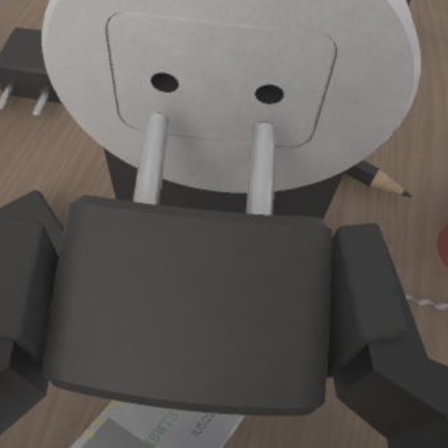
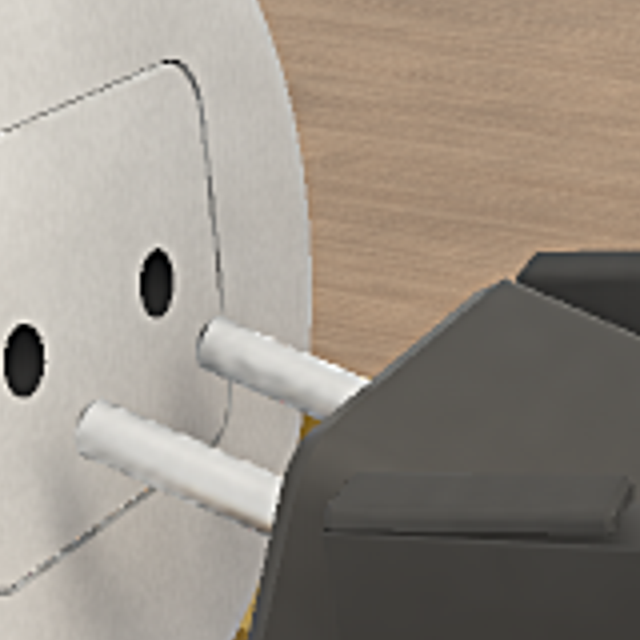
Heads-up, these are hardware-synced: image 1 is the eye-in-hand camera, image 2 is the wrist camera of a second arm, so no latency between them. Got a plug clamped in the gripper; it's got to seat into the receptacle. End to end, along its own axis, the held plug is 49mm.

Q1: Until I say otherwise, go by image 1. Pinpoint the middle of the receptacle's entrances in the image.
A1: [216, 89]
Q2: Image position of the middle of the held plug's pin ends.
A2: [211, 120]
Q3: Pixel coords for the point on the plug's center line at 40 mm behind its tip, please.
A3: [187, 347]
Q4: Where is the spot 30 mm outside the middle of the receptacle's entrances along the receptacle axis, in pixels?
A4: [192, 241]
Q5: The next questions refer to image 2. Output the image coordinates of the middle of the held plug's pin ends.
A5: [148, 380]
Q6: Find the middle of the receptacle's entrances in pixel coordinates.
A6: [93, 320]
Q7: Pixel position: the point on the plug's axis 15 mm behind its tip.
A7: [329, 459]
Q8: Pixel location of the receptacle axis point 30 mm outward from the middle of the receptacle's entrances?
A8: [464, 368]
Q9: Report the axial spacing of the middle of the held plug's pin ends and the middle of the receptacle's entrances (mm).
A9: 4 mm
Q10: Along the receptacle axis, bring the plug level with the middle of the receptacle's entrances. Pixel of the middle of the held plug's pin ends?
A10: [98, 373]
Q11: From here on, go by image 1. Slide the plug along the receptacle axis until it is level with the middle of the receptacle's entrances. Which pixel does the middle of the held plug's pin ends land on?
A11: [214, 103]
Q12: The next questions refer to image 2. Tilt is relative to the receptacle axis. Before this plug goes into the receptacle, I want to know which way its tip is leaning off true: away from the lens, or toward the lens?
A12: Toward the lens
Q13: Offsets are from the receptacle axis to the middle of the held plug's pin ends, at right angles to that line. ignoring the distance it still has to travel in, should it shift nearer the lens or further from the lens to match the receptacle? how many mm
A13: nearer the lens, 1 mm
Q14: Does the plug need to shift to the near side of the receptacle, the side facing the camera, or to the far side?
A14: near
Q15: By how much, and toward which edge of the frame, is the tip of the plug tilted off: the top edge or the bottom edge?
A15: 16° toward the top edge
